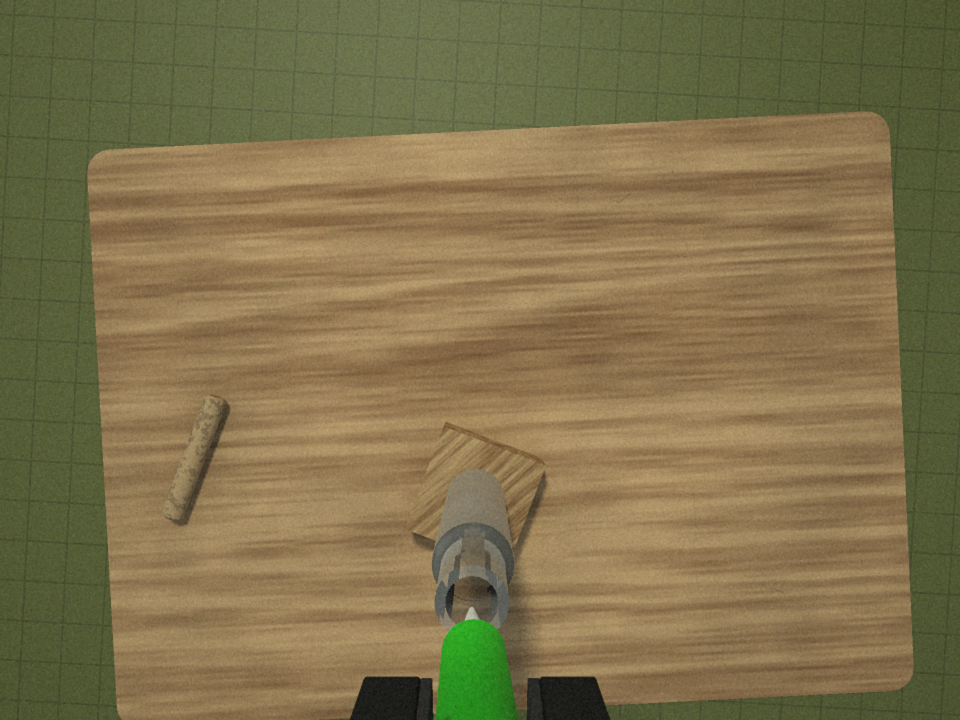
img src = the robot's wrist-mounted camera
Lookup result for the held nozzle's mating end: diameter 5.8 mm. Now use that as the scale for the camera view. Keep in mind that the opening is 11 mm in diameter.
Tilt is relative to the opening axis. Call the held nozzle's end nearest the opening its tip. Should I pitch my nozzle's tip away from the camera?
No.
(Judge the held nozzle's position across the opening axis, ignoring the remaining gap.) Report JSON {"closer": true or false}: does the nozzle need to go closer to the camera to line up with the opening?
{"closer": false}
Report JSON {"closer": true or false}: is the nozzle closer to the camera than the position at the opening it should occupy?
{"closer": true}
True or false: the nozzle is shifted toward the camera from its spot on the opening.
True
